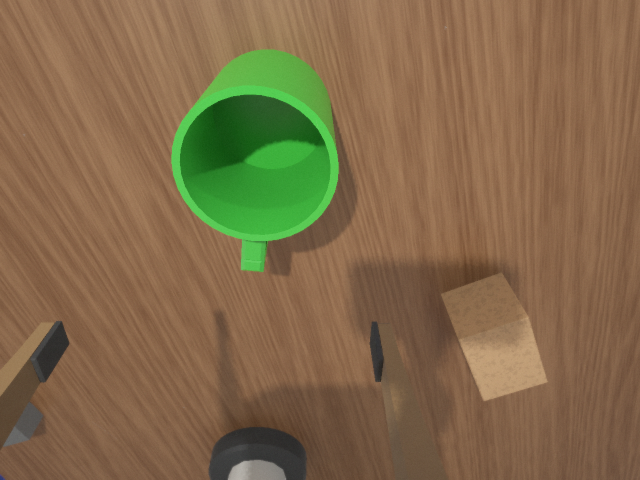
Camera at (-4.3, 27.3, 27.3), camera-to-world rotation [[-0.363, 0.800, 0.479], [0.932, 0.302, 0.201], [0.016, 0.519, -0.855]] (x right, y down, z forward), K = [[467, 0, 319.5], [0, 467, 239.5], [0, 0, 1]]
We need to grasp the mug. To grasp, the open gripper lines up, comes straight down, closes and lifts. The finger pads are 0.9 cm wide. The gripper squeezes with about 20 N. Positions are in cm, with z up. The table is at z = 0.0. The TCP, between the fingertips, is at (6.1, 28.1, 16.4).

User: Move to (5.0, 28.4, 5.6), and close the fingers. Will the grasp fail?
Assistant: No.

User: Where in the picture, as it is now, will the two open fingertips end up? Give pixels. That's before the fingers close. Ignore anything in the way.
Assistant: (172, 167) and (361, 168)

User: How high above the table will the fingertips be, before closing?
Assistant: 5.6 cm
